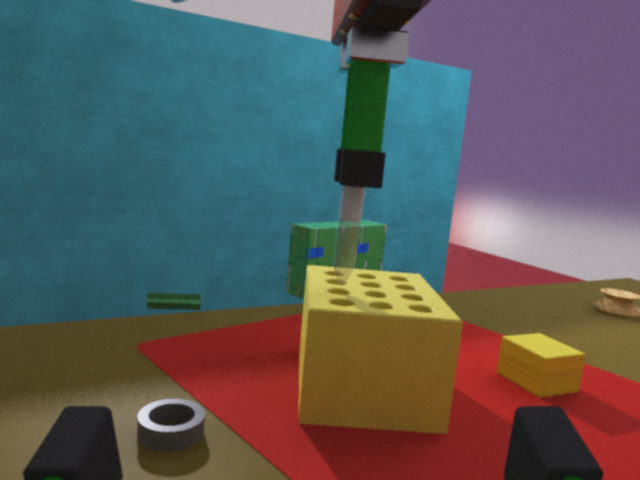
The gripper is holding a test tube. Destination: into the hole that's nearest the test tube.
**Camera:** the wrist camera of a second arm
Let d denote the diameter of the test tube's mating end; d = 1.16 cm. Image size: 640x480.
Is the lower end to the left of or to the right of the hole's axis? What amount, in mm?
1.1 mm right
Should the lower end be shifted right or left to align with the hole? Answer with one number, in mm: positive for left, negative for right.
1.1
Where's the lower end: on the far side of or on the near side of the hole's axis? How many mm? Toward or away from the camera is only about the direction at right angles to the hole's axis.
0.2 mm to the near side
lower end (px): (341, 285)
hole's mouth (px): (338, 291)
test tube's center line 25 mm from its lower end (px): (347, 240)
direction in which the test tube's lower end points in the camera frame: [-0.12, 0.98, 0.18]
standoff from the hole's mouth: 3.4 mm
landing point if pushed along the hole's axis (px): (340, 291)
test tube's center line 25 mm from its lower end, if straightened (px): (345, 240)
